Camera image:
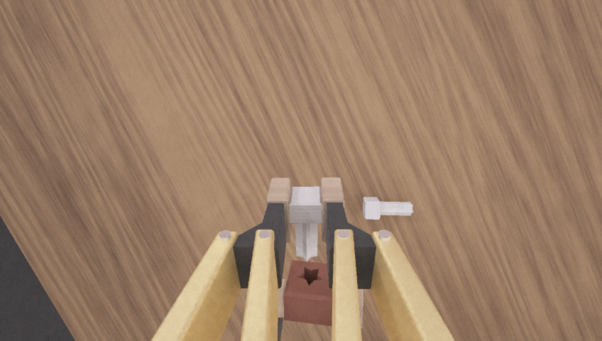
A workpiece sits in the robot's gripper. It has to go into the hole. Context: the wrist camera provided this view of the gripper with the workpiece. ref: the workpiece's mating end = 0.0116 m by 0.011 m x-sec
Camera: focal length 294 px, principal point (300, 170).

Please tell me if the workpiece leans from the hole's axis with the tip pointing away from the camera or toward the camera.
away
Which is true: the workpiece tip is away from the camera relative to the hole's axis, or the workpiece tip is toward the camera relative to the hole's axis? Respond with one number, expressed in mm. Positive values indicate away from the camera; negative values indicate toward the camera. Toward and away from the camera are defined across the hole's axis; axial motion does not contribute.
-0.7
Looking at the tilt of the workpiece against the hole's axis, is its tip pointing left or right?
right
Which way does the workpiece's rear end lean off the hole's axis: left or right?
left
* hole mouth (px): (310, 274)
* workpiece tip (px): (306, 253)
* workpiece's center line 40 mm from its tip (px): (305, 194)
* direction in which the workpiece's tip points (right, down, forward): [0.02, 0.87, 0.50]
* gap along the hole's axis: 16.5 mm
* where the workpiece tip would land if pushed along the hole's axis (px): (306, 275)
